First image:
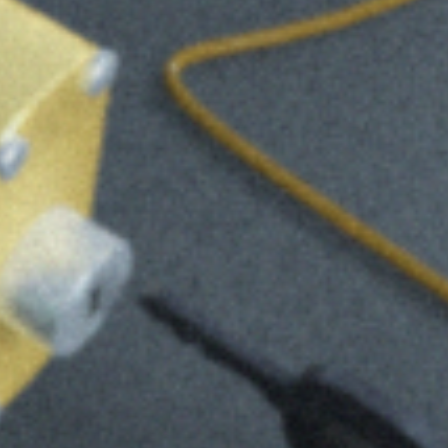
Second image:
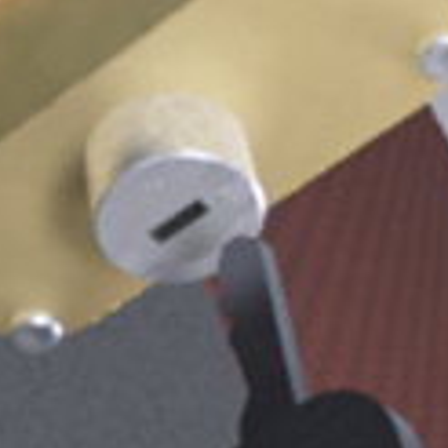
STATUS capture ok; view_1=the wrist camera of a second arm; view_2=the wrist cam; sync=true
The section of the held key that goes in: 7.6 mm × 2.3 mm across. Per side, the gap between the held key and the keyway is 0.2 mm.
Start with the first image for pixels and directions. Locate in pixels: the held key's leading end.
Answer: (141, 293)
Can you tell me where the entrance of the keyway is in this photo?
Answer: (94, 301)
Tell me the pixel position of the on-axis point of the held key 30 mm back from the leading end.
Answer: (300, 403)
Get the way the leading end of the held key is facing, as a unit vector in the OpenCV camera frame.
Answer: [-0.75, -0.56, 0.36]
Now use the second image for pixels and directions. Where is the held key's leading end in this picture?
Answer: (236, 245)
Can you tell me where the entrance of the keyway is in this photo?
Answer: (178, 221)
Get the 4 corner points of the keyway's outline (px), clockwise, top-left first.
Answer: (146, 233), (198, 197), (212, 210), (159, 245)
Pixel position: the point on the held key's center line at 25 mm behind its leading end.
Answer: (270, 409)
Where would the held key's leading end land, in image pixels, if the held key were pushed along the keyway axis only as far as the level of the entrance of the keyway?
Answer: (226, 206)
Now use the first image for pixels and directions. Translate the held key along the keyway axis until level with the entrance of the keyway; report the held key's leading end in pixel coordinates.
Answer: (105, 271)
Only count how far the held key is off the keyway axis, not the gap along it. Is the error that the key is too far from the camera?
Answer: No
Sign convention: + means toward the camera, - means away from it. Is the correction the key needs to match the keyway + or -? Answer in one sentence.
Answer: The correction is -.
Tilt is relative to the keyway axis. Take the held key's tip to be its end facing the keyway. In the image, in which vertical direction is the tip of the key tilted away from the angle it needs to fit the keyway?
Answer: Up
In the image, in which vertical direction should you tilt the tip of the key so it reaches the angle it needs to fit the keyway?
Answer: Down
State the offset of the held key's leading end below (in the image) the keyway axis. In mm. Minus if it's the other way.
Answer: -4.9
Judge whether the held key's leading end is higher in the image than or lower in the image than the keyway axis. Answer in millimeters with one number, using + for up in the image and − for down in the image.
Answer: +4.9
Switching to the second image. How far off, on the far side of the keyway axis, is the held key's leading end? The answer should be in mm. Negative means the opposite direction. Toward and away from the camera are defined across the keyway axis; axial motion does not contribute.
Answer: -0.7
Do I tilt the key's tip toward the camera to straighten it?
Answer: Yes.
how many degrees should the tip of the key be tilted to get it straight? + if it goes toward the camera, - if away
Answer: +2°
